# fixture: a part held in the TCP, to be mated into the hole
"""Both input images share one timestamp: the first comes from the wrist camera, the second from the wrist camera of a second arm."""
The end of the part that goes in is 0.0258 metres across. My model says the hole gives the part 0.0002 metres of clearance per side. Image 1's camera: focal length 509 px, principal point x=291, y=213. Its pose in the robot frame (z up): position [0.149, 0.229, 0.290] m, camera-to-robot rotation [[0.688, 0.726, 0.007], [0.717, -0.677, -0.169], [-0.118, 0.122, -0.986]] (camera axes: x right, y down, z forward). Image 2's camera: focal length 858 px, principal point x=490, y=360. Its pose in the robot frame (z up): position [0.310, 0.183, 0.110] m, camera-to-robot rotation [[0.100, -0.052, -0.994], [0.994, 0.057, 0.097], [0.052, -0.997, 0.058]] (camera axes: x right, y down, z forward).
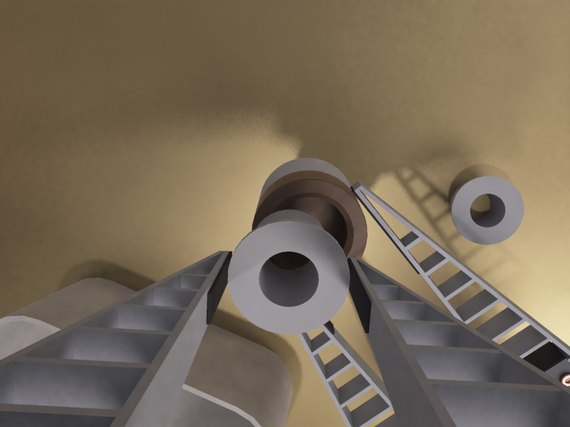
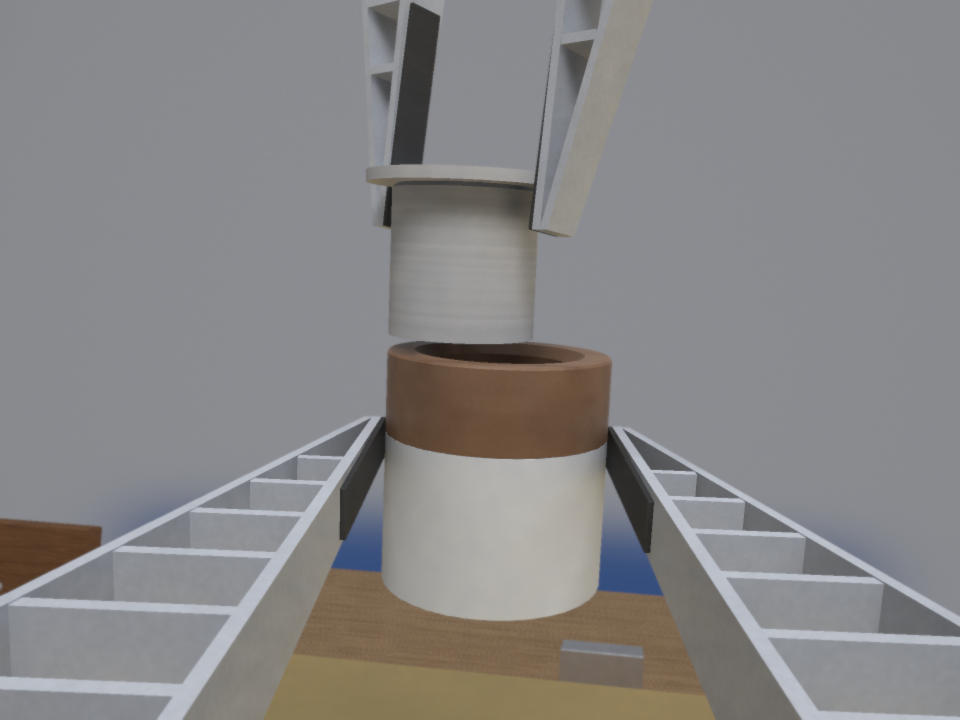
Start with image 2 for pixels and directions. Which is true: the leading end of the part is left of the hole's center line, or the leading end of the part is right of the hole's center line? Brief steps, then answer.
Leading end at x=460, y=335, hole at x=499, y=351
Gap along the axis ≈ 2.4 mm
Pushed straight in, it lands at x=460, y=348
Its miss has a component of 39.6 px left
Scale that way ≈ 5.62 px/mm
Offset = 39.6 / 5.62 = 7.0 mm
Answer: Left
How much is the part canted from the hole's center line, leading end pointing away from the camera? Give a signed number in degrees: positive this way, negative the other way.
0
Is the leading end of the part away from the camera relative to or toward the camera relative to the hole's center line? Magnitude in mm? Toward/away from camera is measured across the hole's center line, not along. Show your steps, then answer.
Image 2: leading end at x=460, y=335, hole at x=499, y=351
Image 1: leading end at x=289, y=246, hole at x=309, y=235
Let g be the gap along the axis, d the offset away from image 2's camera, and s the offset to the right in image 2
s ≈ -7.1 mm
In image 2 it looks 2.6 mm out along the axis: 0.99 g + 0.12 d = 2.6
In image 1 it looks 3.0 mm out along the axis: 0.32 g - 0.78 d - 0.53 s = 3.0
Solving: g = 2.4 mm, d = 2.0 mm
Answer: Away, 2.0 mm
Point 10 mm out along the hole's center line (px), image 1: x=310, y=245
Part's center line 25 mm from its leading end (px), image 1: x=288, y=275
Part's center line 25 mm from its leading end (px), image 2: x=466, y=193
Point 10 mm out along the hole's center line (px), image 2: x=502, y=295
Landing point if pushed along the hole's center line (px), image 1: x=289, y=243
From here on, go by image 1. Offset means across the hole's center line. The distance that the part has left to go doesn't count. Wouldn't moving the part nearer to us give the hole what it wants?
Yes
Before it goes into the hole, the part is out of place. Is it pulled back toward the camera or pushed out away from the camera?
Pushed out
